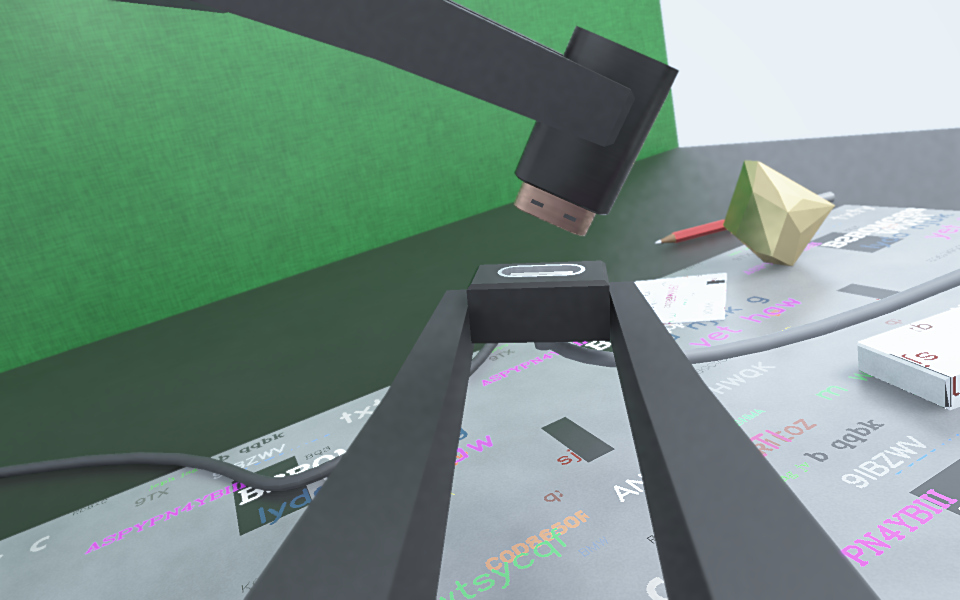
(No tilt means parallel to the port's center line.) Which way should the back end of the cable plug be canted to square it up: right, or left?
It should be canted left.
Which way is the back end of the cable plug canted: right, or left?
It's canted right.
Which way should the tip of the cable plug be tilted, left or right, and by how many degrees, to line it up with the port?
Right, 26 degrees
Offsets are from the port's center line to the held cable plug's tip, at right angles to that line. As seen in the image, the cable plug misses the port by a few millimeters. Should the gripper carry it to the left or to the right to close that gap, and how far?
To the left, 2.7 mm
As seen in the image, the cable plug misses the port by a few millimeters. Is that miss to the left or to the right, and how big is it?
To the right, 2.7 mm
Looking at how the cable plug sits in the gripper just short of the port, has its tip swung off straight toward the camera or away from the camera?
Its tip has swung 4° away from the camera.
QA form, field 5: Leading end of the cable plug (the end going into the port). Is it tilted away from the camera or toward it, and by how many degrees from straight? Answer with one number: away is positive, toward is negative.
4°
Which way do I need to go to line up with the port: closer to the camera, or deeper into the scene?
Closer to the camera.
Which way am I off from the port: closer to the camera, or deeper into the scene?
Deeper into the scene.
